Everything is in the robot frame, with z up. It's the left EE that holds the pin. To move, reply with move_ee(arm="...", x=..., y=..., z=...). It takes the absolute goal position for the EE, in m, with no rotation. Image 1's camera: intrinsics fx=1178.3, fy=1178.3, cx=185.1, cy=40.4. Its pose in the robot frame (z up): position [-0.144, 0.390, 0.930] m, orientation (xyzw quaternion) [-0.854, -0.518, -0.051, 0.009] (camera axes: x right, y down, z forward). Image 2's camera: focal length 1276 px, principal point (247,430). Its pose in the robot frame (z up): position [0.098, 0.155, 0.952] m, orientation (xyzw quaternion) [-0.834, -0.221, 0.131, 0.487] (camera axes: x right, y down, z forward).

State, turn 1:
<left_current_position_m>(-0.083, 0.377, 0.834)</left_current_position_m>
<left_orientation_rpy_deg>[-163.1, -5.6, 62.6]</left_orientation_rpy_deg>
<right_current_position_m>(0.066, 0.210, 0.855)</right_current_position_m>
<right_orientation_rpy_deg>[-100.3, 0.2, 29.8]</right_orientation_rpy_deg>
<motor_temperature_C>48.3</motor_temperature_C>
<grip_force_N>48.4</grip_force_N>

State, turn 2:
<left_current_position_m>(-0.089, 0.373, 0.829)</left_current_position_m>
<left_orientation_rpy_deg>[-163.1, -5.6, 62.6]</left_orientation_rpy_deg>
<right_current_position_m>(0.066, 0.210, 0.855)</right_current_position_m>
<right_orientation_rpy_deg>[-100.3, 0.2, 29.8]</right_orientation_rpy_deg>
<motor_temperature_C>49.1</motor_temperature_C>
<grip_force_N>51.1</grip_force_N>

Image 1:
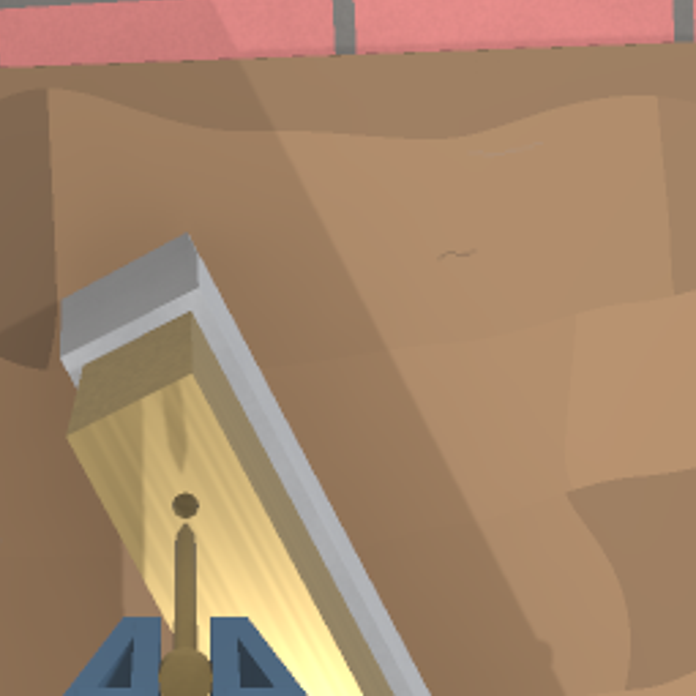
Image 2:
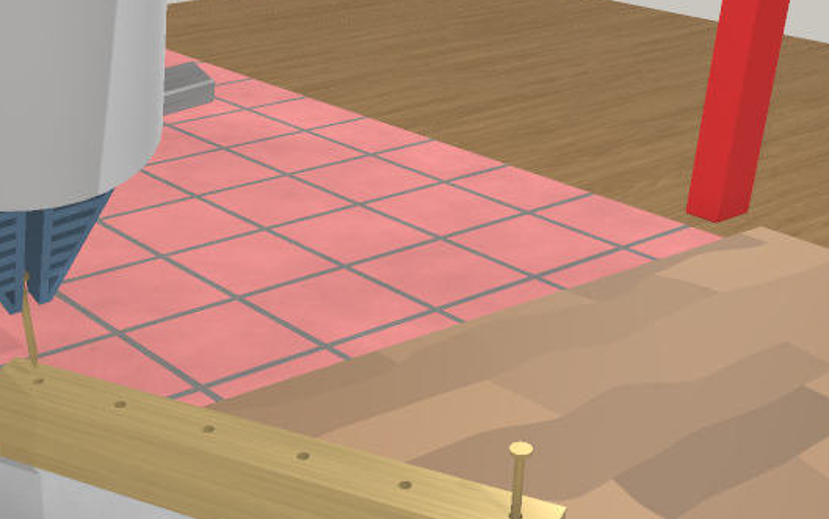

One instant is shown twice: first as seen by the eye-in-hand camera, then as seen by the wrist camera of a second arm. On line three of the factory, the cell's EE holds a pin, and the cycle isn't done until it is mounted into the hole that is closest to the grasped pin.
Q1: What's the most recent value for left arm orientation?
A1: [-163.1, -5.6, 62.6]

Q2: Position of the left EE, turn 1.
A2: (-0.083, 0.377, 0.834)
